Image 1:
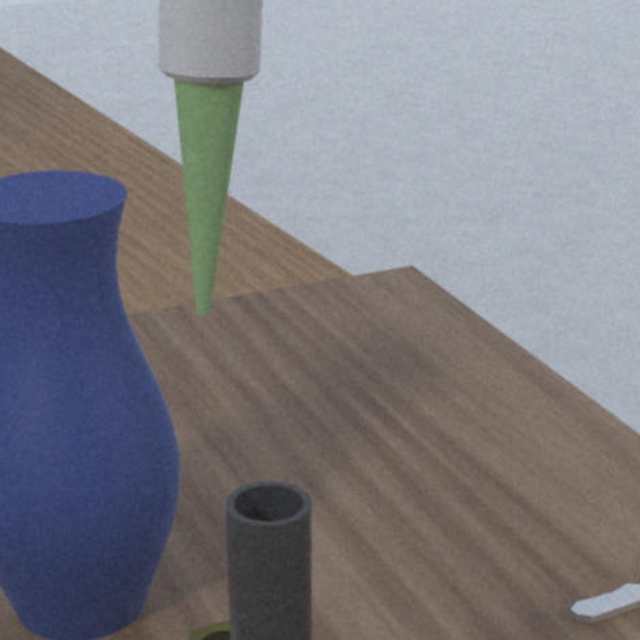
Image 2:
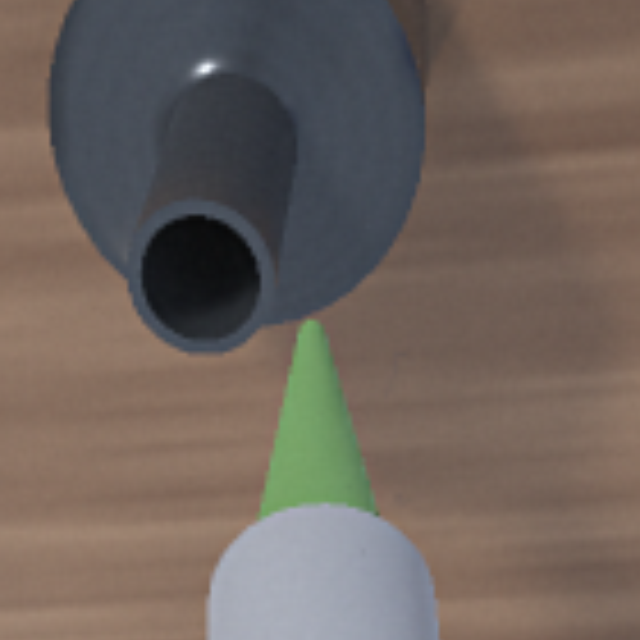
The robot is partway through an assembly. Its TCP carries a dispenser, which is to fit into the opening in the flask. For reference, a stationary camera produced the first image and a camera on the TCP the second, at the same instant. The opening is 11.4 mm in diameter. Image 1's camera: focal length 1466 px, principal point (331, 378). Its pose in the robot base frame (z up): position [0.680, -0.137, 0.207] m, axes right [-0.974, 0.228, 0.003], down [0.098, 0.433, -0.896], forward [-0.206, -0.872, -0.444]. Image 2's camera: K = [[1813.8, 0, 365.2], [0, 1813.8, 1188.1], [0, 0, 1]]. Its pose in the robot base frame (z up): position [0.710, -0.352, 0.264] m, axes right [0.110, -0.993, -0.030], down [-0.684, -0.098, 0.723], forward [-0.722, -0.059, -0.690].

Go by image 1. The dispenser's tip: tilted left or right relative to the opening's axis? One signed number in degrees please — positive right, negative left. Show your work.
Tip at (203, 313)
30 mm back along its center line: (208, 126)
If it were straight, that would be at (196, 130)
The difference has a component of 11.4 px right
At about 6.63 px/mm, that's 11.4 / 6.63 = 1.7 mm
Its back end leans asin(1.7 / 30) = 3° that way, so its tip points left
Answer: -3
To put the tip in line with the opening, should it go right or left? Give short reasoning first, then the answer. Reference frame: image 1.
Tip at (203, 313), opening at (268, 502)
Gap along the axis ≈ 29.6 mm
Pushed straight in, it lands at (209, 474)
Its miss has a component of 58.2 px left
Scale that way ≈ 6.05 px/mm
Offset = 58.2 / 6.05 = 9.6 mm
Answer: right
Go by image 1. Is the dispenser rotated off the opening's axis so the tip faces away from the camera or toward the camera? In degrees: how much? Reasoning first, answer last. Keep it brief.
Tip at (203, 313)
30 mm back along its center line: (208, 126)
If it were straight, that would be at (196, 130)
The difference has a component of 4.9 px away from the camera
At about 1.92 px/mm, that's 4.9 / 1.92 = 2.6 mm
Its back end leans asin(2.6 / 30) = 5° that way, so its tip points toward the camera
Answer: 5° toward
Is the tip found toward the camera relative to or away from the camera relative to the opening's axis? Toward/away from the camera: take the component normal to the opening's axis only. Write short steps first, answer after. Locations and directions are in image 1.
Image 1: tip at (203, 313), opening at (268, 502)
Image 2: tip at (311, 333), opening at (200, 279)
Let g be the gap along the axis, d the offset away from image 1's camera, and s the offset to the right in image 1
s ≈ -9.6 mm
In image 1 it looks 30.4 mm out along the axis: 0.86 g + 0.52 d + 0.01 s = 30.4
In image 2 it looks 9.6 mm across the axis (right is positive): 1.0 d + 0.04 s = 9.6
Solving: g = 29.4 mm, d = 10.0 mm
Answer: away
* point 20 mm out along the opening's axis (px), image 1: (266, 393)
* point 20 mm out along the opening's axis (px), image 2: (179, 366)
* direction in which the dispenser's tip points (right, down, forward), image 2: [-0.04, -0.77, 0.63]
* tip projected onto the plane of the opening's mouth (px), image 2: (328, 205)
